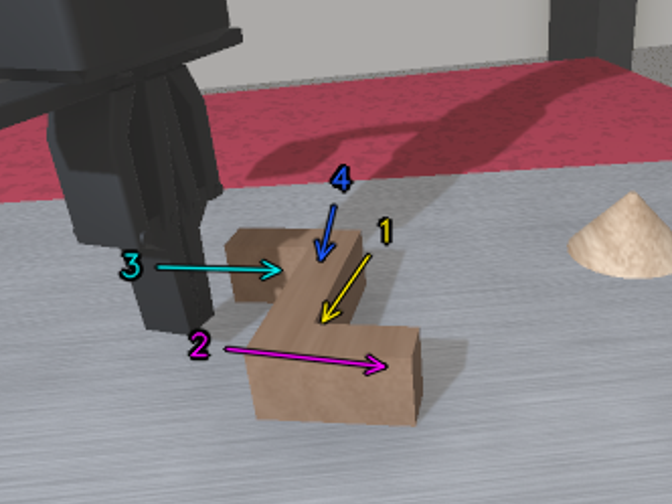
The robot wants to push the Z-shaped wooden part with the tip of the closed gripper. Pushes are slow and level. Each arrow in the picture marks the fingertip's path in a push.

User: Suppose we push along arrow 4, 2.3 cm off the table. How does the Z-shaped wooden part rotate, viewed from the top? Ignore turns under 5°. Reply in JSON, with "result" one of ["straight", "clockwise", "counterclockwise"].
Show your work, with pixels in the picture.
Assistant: The push goes from (333, 206) to (321, 258).
In the picture, it goes mostly down.
The center of mass is at (315, 312). Projected to the push's height, it's at (312, 294).
The push's line passes through the center of mass.
Pushing down, through the center of mass, slides it with almost no turn.
Answer: {"result": "straight"}
